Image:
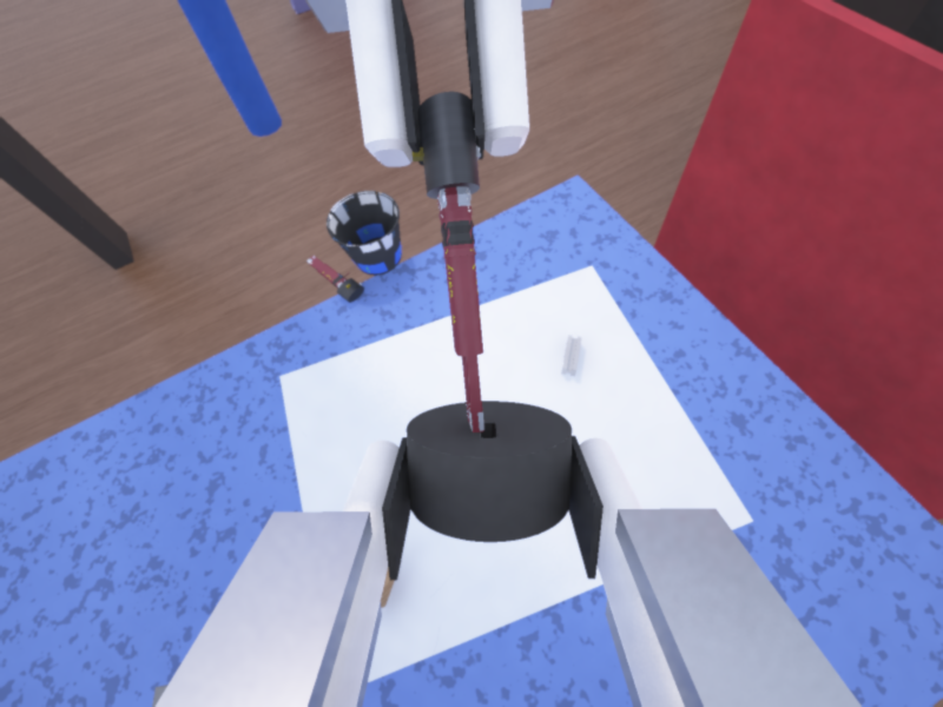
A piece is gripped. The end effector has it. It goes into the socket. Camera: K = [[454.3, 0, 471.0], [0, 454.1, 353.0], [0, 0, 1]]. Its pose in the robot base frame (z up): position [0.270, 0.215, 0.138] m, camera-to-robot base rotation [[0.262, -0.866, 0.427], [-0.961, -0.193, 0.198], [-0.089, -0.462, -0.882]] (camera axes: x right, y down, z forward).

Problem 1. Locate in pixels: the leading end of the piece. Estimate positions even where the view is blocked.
[476, 425]
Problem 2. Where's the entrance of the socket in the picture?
[488, 429]
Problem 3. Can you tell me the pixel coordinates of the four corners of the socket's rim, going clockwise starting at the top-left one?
[480, 422], [495, 422], [497, 437], [480, 437]
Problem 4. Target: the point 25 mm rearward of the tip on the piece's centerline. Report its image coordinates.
[467, 336]
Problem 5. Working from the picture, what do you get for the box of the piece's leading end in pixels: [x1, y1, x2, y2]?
[468, 419, 483, 432]
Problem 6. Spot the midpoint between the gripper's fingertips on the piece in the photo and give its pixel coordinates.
[449, 152]
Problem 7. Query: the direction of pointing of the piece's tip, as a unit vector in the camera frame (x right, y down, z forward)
[0.09, 0.98, 0.19]
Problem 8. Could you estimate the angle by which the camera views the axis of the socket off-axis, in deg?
70
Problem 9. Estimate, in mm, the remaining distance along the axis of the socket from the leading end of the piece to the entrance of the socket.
1.2 mm
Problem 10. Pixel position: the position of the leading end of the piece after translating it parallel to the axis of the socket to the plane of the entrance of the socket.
[476, 429]
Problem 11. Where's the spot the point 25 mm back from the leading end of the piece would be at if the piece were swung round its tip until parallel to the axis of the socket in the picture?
[474, 335]
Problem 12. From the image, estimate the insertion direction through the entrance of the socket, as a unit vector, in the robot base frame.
[-0.77, -0.17, -0.62]
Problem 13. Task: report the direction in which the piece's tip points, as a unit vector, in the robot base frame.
[-0.74, -0.24, -0.63]
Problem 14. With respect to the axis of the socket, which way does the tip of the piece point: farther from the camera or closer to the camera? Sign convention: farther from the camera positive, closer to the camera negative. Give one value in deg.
0
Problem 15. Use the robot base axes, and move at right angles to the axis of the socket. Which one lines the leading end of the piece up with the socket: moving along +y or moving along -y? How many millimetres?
3.3 mm -y
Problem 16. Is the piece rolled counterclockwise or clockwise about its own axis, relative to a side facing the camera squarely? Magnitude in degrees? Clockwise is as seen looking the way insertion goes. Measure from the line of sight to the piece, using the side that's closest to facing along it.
6° counterclockwise
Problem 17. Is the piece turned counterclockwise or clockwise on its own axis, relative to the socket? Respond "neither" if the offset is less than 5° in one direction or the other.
Counterclockwise
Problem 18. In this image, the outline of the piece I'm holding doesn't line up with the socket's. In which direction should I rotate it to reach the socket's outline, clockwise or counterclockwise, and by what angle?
Clockwise, 8°.
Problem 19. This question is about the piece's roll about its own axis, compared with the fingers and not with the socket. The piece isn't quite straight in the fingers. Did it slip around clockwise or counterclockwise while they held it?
It slipped around counterclockwise, 8 degrees.
